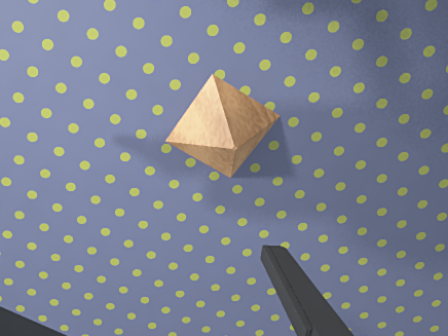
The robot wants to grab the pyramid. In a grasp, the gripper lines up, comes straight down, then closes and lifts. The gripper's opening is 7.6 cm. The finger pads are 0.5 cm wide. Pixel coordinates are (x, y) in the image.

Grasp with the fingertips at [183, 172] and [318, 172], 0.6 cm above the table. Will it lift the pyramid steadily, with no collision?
No
